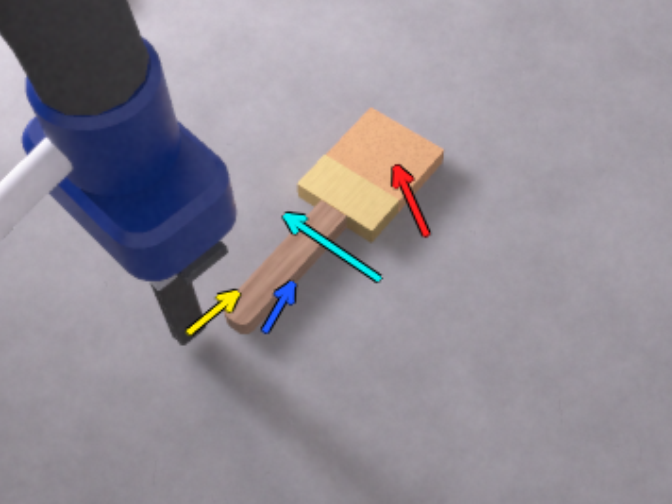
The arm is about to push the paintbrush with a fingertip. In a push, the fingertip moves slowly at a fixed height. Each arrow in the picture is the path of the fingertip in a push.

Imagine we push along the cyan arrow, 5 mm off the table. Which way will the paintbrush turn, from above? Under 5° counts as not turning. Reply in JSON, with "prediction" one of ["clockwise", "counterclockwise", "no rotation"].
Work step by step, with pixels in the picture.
The push goes from (378, 278) to (287, 216).
In the picture, it goes mostly left.
The center of mass is at (342, 204).
The push's line passes below the center of mass.
Pushing left, below the center of mass, turns it clockwise.
Answer: {"prediction": "clockwise"}
